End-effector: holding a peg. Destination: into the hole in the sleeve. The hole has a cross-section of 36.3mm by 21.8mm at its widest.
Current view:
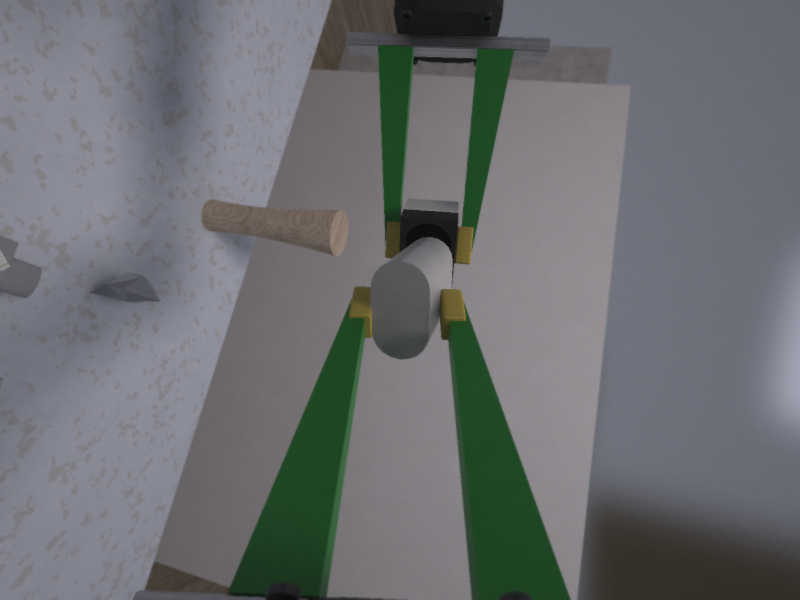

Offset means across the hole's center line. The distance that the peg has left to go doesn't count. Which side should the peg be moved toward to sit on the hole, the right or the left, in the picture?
left

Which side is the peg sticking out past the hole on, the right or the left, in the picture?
right

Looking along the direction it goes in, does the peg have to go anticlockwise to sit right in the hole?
No

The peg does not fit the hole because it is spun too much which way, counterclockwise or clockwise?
counterclockwise

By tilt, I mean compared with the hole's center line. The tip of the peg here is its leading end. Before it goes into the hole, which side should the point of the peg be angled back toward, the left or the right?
It should be angled back toward the left.

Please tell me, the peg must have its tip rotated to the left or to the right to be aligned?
To the left.

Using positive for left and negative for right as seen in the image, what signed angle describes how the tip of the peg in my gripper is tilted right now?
-10°

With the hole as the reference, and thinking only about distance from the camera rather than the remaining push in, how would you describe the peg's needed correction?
Closer to the camera

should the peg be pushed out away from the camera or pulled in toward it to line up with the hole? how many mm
pulled in toward the camera, 1.2 mm

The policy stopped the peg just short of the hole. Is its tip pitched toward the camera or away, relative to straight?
Its tip is pitched away from the camera.

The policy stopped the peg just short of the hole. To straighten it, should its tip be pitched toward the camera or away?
Its tip should be pitched toward the camera.
